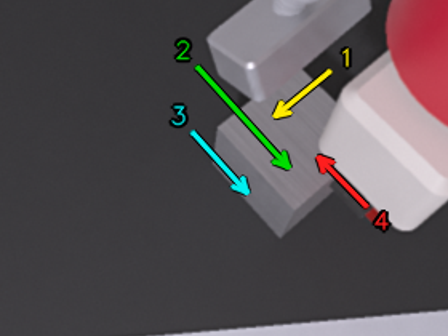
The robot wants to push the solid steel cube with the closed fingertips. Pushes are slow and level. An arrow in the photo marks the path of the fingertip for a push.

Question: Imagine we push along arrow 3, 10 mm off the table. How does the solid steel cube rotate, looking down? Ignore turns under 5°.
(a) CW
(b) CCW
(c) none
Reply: b
